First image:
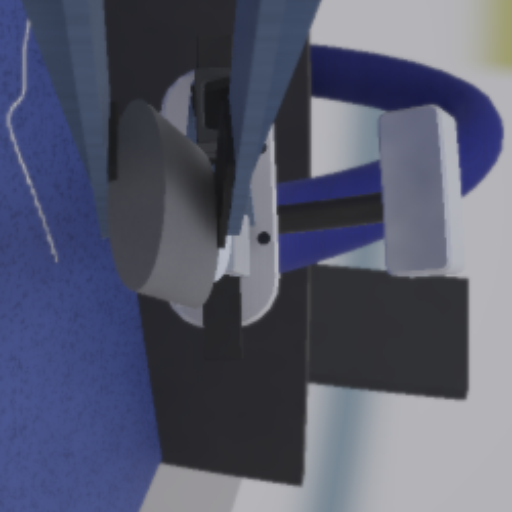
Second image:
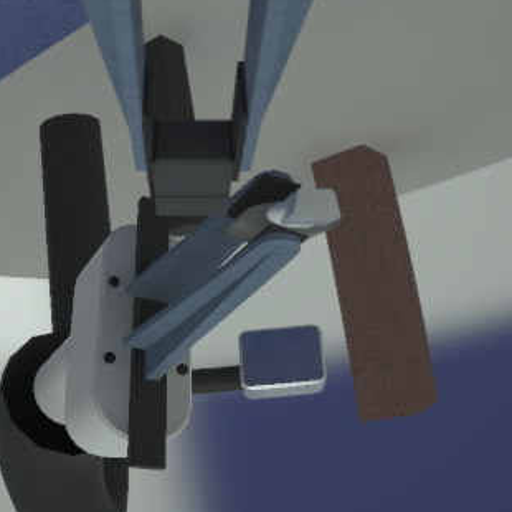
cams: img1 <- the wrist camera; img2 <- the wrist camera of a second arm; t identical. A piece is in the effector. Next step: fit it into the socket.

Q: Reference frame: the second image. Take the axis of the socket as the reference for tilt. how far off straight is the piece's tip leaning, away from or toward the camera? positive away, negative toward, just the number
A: -17°
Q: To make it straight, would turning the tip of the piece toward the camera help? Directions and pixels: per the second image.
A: No
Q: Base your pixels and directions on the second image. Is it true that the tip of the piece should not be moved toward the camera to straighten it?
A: Yes
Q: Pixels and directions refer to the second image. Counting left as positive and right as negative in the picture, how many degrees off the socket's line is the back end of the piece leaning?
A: 9°
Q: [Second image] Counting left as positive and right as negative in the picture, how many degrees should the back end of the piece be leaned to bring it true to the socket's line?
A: -9°
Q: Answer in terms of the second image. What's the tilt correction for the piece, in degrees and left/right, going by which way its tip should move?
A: 9° left
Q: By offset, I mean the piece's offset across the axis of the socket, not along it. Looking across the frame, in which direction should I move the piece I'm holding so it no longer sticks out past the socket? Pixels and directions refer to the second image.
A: To the left.
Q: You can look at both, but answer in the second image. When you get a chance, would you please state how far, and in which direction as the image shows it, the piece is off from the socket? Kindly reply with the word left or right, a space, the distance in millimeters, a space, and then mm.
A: right 31 mm
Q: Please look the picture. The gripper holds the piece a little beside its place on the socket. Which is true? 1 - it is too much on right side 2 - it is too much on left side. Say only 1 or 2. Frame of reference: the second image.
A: 1
